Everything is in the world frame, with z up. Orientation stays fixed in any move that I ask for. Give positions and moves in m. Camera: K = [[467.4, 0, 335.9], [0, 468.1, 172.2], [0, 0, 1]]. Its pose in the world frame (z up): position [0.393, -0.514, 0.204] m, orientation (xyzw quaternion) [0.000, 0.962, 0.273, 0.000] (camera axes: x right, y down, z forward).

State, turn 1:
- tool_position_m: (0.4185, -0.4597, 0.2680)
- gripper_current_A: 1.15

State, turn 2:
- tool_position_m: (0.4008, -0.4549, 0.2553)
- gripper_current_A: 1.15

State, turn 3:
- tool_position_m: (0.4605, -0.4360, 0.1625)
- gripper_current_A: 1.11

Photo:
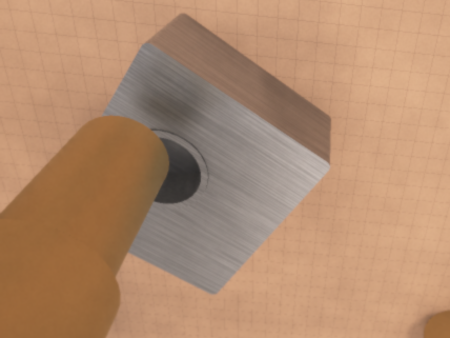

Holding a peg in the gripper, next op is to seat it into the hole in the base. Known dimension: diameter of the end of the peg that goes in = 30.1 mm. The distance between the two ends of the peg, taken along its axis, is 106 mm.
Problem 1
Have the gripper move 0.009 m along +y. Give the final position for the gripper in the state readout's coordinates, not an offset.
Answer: (0.4605, -0.4270, 0.1625)

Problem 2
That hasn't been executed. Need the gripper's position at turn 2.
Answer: (0.4008, -0.4549, 0.2553)

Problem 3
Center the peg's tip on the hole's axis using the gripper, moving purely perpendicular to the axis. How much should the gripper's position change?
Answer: (-0.0007, 0.0213, 0.0000)
